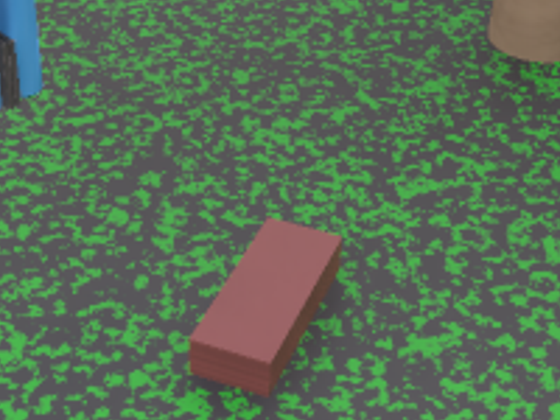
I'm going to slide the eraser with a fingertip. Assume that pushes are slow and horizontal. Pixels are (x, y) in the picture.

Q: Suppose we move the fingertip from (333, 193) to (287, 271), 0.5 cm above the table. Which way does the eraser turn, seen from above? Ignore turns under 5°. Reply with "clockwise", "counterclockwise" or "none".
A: none

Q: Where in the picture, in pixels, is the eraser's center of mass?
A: (268, 302)

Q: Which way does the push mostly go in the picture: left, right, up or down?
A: down
